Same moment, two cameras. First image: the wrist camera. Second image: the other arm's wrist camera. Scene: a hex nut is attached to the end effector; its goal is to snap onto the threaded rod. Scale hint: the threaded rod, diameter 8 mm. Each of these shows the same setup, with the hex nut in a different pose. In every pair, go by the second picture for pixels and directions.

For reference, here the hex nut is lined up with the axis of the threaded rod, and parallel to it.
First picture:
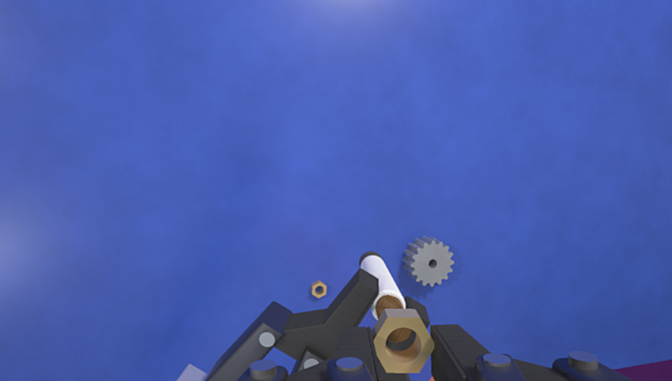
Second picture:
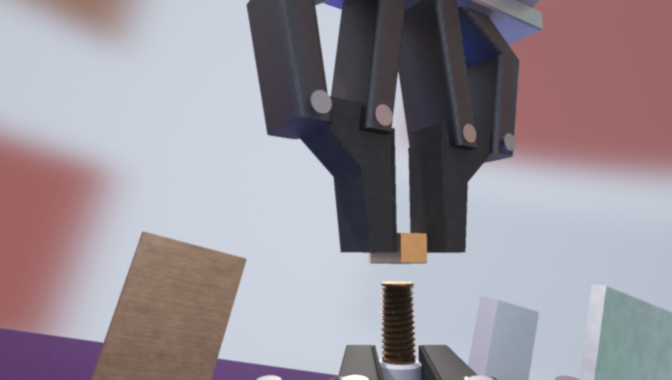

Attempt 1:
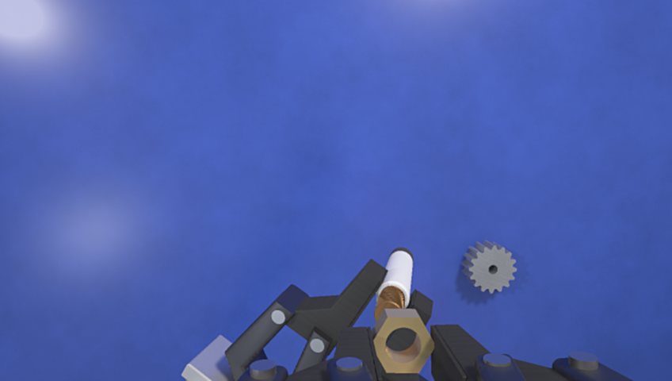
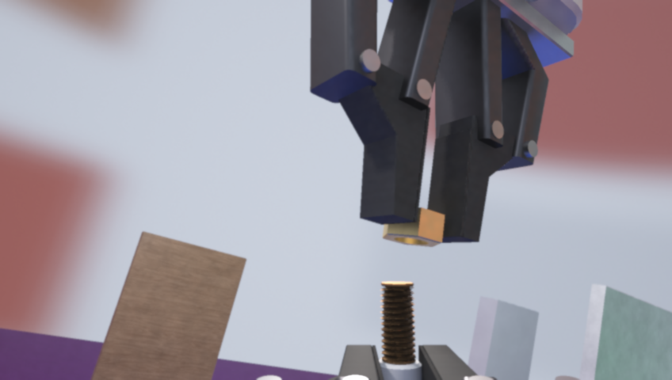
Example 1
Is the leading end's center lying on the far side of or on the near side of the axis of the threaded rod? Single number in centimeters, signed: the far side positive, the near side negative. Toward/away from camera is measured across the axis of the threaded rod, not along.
0.12
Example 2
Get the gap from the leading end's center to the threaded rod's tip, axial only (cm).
0.97 cm

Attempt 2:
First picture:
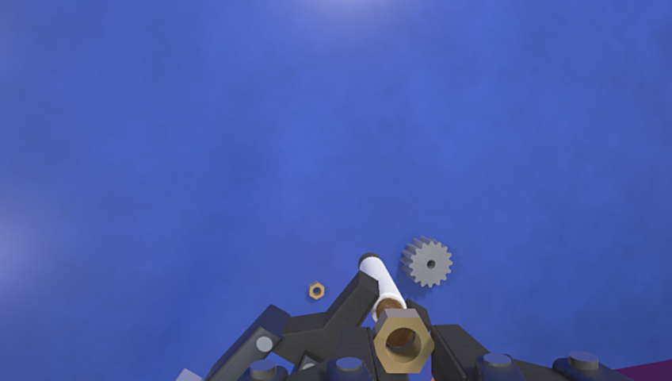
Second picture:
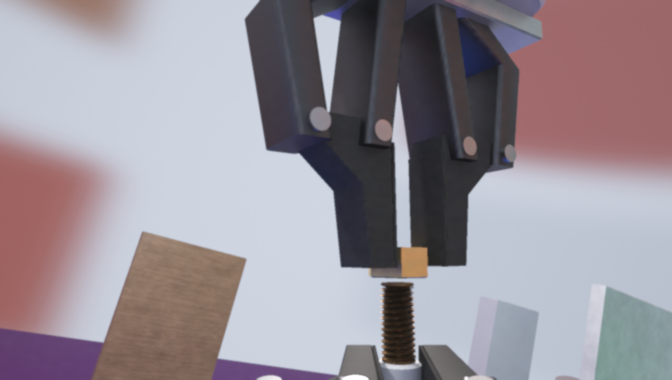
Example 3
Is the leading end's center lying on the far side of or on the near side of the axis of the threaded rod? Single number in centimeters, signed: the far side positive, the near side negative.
0.00
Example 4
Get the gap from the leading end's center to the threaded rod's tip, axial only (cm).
0.13 cm

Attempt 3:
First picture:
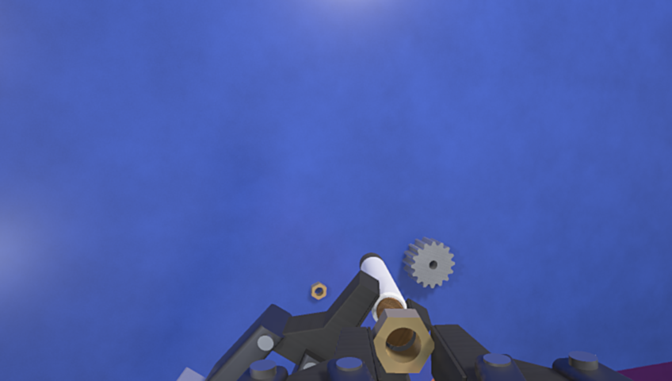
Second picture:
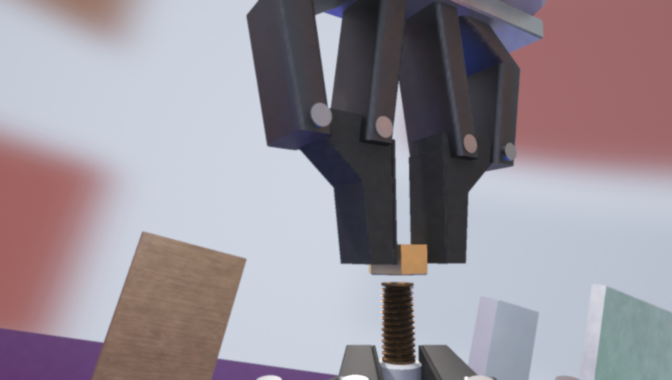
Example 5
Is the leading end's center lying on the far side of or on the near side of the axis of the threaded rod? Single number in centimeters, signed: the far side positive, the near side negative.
0.00
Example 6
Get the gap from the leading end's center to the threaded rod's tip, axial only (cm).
0.19 cm
